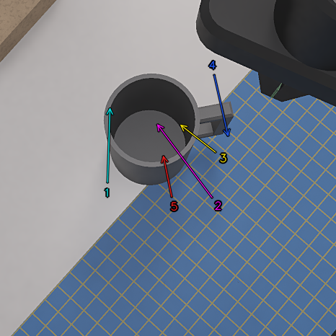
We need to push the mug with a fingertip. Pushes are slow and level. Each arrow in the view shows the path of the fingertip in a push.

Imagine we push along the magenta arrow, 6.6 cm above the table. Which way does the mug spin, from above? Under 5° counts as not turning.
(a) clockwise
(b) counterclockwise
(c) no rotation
c
